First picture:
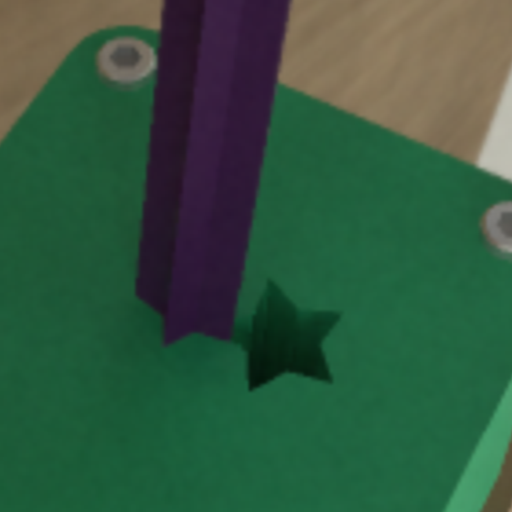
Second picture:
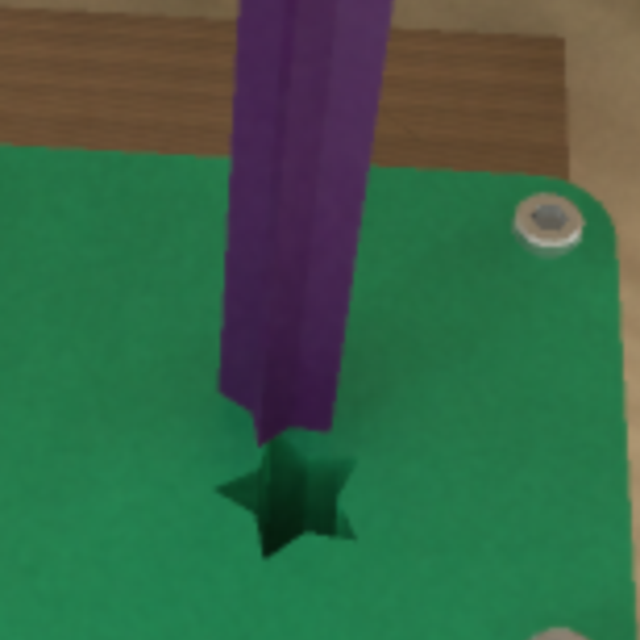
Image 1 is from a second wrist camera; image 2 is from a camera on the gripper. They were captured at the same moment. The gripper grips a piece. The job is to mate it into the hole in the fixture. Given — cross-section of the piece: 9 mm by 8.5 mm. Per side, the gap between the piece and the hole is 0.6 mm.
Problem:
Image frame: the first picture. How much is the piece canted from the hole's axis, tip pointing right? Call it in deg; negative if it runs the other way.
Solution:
-3
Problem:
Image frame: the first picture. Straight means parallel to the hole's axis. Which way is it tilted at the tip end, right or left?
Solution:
left
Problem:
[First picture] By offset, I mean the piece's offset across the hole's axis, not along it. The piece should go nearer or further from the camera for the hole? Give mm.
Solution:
Nearer, 1.9 mm.
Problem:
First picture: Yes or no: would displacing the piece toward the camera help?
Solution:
Yes
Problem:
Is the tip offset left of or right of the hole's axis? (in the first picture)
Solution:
Left
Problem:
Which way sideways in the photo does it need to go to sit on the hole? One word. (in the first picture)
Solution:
right
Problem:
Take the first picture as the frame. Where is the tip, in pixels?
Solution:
(190, 307)
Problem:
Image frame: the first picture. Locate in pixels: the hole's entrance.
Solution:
(281, 337)
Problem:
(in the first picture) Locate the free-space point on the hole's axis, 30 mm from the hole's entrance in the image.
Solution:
(309, 108)
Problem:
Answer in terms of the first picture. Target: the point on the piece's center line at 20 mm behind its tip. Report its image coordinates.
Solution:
(210, 161)
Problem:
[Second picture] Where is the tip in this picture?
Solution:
(280, 399)
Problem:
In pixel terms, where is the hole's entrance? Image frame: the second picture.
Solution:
(293, 494)
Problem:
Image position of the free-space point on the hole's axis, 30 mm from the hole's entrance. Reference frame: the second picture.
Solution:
(310, 244)
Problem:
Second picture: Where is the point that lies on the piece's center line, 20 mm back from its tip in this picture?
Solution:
(296, 247)
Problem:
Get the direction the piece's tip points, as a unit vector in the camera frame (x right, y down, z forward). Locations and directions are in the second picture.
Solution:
[-0.01, 0.55, 0.84]
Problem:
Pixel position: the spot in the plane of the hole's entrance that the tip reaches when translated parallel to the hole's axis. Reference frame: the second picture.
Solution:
(280, 401)
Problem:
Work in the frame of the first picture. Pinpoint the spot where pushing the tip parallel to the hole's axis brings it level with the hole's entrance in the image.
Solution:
(190, 309)
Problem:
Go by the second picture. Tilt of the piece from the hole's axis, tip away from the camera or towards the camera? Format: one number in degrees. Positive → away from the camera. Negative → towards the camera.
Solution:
2
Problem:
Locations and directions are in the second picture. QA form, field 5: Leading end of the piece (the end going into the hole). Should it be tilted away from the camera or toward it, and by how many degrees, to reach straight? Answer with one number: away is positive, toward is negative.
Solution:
-2°
